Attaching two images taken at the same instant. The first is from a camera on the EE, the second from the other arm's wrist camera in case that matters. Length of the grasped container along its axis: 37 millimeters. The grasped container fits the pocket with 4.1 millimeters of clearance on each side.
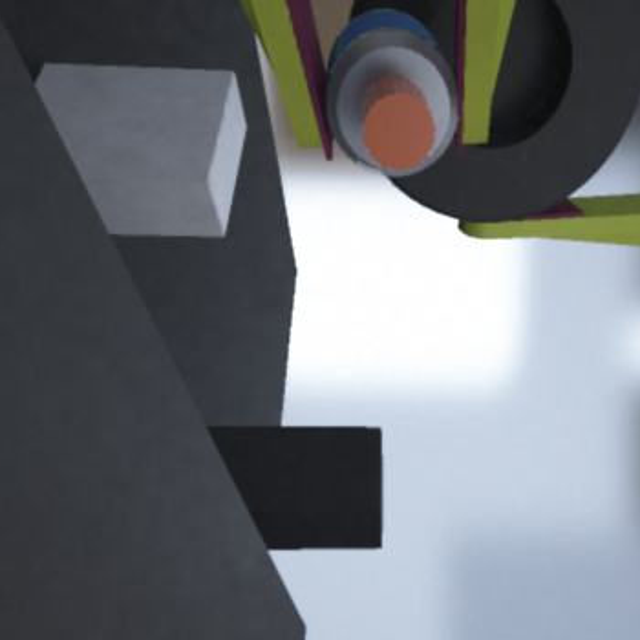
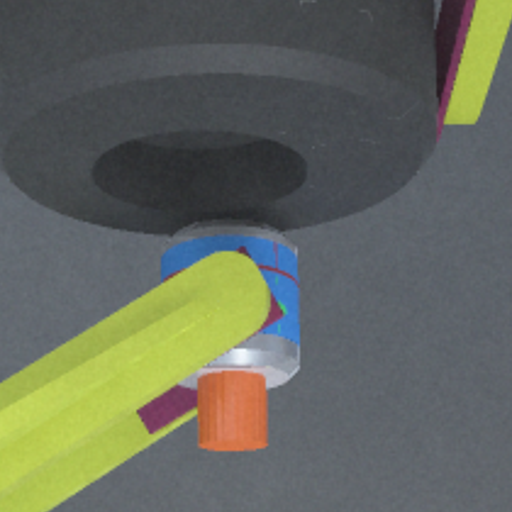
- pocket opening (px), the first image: (496, 69)
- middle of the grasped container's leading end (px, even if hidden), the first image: (385, 77)
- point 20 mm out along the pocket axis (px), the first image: (504, 95)
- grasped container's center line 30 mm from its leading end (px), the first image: (396, 121)
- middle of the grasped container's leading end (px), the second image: (228, 243)
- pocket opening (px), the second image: (201, 176)
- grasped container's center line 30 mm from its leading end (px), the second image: (232, 408)
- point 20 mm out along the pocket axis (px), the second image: (206, 310)
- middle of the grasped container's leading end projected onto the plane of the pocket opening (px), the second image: (228, 224)
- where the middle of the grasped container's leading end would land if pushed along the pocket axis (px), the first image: (386, 73)

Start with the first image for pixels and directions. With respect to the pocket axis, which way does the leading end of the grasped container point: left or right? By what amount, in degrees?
left, 6°

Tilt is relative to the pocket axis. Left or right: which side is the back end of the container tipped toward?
Right

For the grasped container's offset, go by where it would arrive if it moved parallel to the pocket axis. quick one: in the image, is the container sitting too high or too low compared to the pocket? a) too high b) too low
b
